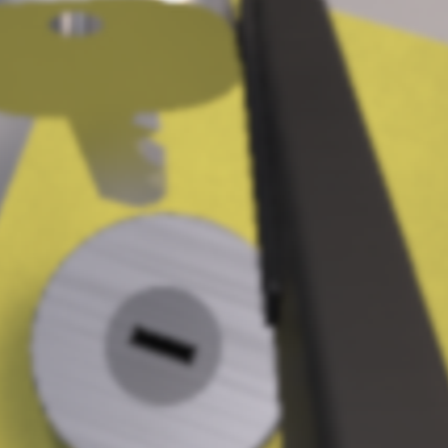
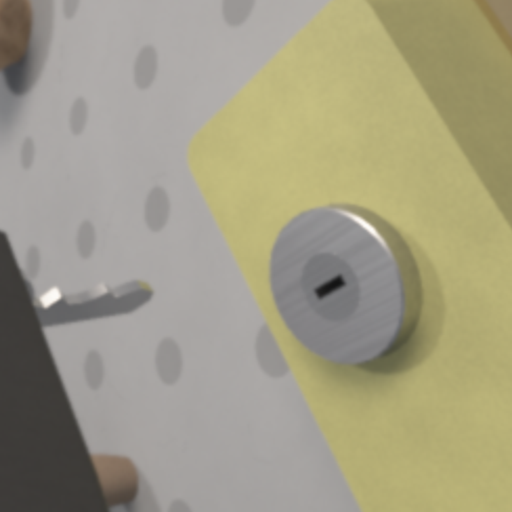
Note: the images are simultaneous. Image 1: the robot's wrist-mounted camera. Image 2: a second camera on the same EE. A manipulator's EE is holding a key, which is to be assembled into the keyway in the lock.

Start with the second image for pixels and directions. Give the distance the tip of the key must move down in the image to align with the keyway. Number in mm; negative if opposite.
8.1

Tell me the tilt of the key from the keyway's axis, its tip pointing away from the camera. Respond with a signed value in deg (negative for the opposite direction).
-3

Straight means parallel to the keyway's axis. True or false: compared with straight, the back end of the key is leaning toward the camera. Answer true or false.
false

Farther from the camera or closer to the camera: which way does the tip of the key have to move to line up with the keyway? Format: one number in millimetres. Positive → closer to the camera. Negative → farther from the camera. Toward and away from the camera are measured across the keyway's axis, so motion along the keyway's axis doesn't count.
2.2

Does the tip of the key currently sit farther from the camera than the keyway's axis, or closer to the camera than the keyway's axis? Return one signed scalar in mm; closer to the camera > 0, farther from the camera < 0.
-2.2

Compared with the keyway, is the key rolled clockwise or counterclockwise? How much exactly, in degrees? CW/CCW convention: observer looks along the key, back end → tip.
21 degrees counterclockwise

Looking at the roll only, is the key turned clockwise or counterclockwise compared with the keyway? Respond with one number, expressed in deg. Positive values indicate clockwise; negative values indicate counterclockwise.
-21
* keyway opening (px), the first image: (163, 345)
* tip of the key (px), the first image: (143, 195)
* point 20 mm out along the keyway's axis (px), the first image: (142, 316)
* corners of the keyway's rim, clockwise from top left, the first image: (134, 324), (198, 346), (191, 366), (127, 343)
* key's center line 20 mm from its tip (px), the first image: (115, 118)
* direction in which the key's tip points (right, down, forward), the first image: [0.14, 0.49, 0.86]
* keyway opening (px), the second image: (329, 287)
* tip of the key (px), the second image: (149, 291)
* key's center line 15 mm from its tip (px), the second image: (75, 303)
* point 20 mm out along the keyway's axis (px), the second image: (253, 309)
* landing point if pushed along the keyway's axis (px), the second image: (307, 249)
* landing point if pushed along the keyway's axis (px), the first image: (183, 274)
